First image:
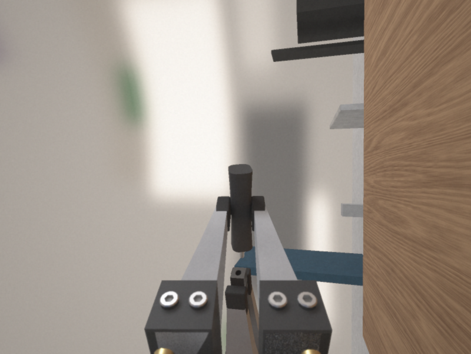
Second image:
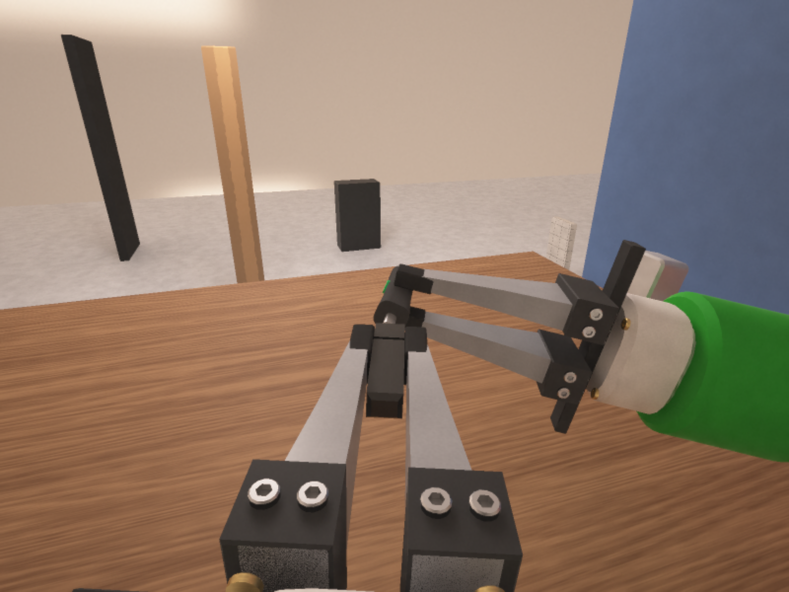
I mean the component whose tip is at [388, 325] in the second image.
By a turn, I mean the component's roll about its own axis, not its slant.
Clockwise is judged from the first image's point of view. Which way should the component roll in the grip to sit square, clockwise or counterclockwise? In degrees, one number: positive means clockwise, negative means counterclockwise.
11

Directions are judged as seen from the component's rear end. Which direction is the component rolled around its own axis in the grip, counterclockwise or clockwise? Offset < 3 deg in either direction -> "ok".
counterclockwise
